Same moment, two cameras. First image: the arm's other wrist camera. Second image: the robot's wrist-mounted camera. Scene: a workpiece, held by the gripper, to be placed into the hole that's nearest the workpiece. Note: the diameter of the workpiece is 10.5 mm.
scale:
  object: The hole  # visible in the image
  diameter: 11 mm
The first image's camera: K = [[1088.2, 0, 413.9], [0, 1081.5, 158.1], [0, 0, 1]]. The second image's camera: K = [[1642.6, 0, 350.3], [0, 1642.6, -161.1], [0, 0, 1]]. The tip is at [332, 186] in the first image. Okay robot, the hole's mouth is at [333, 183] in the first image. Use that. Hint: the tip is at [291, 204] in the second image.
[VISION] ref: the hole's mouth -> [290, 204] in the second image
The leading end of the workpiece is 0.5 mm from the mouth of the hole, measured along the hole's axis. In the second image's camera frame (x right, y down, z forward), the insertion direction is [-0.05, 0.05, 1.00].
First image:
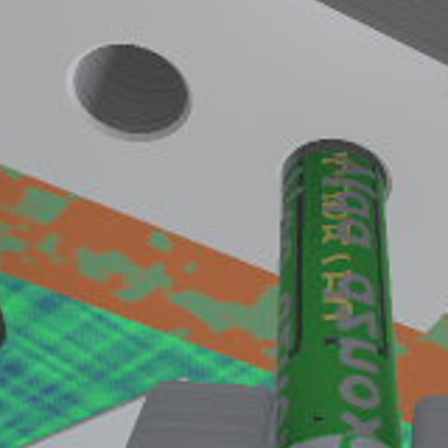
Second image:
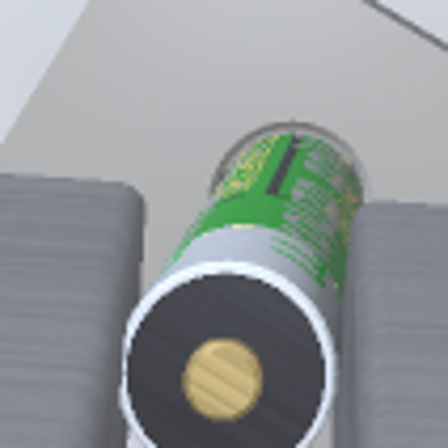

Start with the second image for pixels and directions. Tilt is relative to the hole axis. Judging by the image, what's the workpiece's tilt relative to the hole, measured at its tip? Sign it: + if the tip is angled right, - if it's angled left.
5°
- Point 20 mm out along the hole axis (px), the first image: [318, 329]
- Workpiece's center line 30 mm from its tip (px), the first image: [337, 424]
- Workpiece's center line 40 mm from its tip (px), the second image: [234, 352]
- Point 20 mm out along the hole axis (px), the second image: [294, 260]
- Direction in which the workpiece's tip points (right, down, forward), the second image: [0.03, 0.04, 1.00]
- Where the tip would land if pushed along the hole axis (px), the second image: [291, 203]
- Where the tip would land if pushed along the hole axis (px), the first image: [333, 183]
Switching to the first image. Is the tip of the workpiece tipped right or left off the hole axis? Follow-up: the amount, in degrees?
Left, 5°
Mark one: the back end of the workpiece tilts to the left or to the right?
right
